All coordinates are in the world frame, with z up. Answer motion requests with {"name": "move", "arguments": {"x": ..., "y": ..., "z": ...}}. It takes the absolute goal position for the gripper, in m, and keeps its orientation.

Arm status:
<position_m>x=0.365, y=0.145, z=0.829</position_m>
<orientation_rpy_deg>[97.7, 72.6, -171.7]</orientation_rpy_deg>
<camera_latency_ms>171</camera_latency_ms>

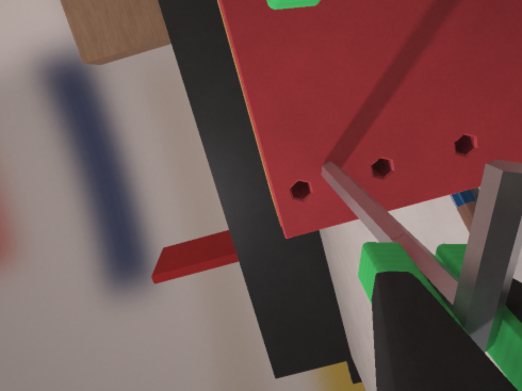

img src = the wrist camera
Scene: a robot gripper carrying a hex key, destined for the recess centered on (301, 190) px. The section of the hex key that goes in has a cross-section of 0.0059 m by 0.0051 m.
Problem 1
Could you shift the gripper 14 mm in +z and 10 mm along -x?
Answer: {"name": "move", "arguments": {"x": 0.355, "y": 0.145, "z": 0.843}}
